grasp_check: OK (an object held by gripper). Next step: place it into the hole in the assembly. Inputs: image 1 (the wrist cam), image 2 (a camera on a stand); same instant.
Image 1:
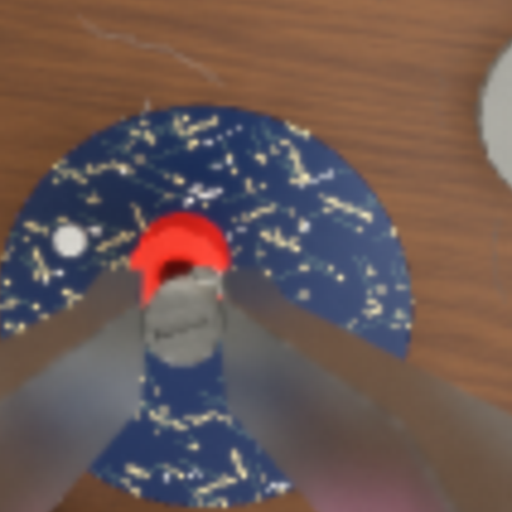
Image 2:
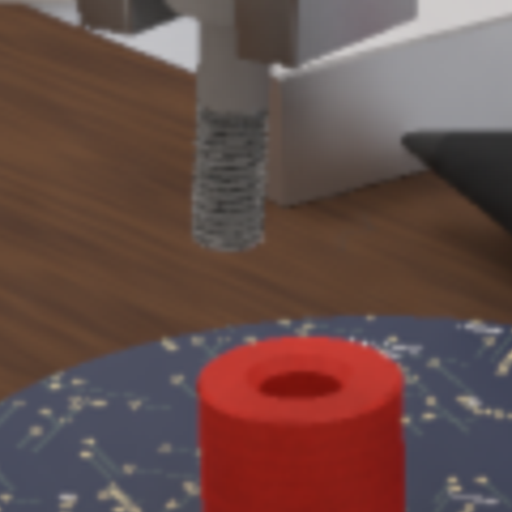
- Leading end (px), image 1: [205, 282]
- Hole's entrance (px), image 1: [177, 279]
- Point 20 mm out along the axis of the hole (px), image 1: [169, 311]
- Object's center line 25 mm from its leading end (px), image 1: [180, 326]
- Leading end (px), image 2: [227, 237]
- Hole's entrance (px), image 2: [299, 376]
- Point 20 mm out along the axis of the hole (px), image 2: [293, 146]
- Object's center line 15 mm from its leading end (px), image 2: [234, 65]
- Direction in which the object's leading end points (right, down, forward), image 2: [-0.02, 0.84, 0.54]
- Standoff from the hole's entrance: 11.8 mm
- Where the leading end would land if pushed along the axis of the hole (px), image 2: [232, 369]
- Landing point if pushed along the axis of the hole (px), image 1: [208, 265]
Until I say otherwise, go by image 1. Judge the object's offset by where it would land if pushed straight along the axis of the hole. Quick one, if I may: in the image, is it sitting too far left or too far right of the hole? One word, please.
right
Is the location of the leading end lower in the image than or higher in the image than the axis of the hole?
Higher
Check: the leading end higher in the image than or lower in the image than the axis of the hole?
Higher
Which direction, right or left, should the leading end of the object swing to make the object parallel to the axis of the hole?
Left
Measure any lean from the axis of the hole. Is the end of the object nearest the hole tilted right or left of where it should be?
right
